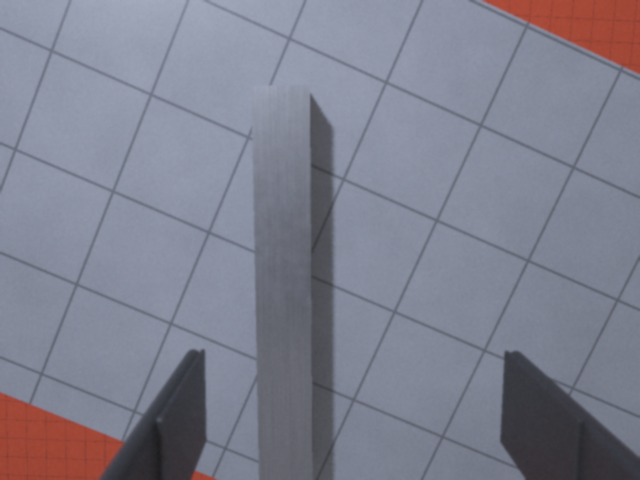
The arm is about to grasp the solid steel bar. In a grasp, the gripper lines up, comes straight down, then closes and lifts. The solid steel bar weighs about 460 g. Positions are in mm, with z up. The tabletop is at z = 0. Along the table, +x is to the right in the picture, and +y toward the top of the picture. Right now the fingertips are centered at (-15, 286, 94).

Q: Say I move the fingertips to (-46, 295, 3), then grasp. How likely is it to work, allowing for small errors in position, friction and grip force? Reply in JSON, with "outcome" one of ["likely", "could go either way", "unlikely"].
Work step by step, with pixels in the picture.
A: Open fingertips: (171, 284) and (352, 285)
Their height above the table: 3 mm
Way in: clear.
The fingers overlap it by 15 mm from their tips.
Width at the pads: 20 mm
Once gripped, the pads press on it head-on.
Weight: about 460 g
Center of mass: (284, 293), 2 mm horizontally from the middle of where it's gripped
The pads can hold that.
Answer: {"outcome": "likely"}
